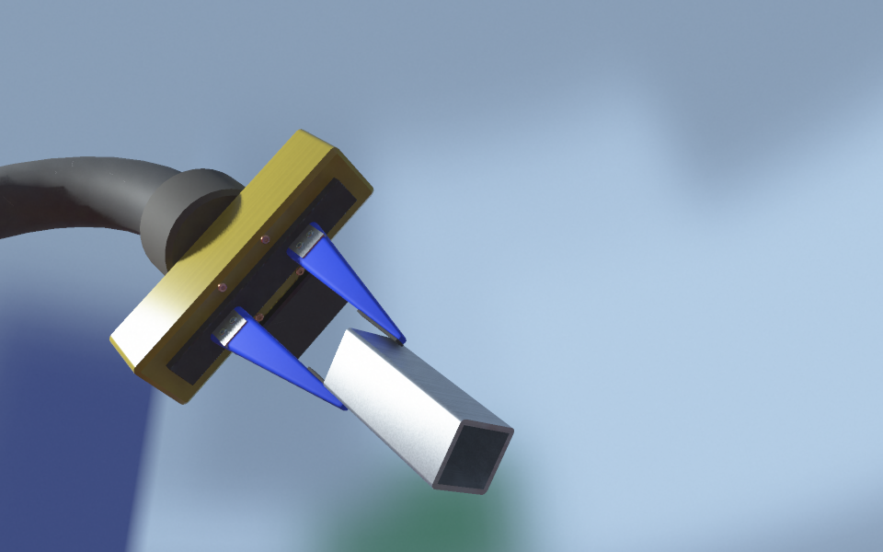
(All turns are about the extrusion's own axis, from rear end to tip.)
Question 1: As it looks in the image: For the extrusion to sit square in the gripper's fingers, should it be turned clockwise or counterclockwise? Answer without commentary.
clockwise
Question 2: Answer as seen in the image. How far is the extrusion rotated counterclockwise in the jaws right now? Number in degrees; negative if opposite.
22
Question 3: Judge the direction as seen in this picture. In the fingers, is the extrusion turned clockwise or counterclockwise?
counterclockwise
